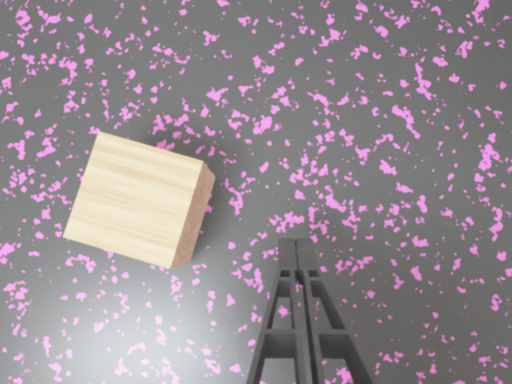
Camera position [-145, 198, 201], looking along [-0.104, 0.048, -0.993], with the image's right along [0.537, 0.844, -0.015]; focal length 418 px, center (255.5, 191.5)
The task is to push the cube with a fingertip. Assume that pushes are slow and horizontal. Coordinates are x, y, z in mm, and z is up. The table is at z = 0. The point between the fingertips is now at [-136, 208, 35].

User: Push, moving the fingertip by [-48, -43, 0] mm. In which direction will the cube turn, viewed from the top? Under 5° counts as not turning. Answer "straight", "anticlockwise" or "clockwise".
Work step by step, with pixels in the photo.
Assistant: The push goes from [294, 246] to [139, 201].
In the photo, it goes mostly left.
The center of mass is at [148, 203]. Projected to the push's height, it's at [139, 200].
The push's line passes through the center of mass.
Pushing left, through the center of mass, slides it with almost no turn.
Answer: straight

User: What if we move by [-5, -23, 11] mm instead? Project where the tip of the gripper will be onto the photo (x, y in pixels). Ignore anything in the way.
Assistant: [237, 269]

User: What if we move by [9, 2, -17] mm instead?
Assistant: [306, 260]
